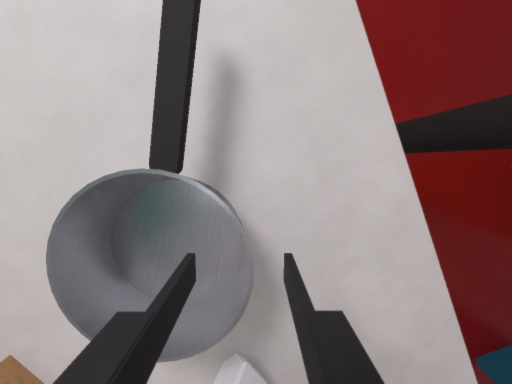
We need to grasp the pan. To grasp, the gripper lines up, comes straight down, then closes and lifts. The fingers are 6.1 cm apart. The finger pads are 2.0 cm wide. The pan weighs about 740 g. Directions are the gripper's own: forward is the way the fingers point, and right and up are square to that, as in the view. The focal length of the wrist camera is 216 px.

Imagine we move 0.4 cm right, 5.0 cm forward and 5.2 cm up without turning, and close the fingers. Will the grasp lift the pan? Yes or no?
No

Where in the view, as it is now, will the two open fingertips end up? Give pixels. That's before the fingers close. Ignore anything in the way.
[213, 184] and [281, 184]

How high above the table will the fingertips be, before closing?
3.6 cm

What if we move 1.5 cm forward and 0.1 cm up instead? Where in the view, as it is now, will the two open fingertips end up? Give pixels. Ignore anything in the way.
[201, 255] and [280, 255]

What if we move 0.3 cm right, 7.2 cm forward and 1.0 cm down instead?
[218, 241] and [277, 241]

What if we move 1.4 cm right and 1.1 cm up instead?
[216, 251] and [304, 251]
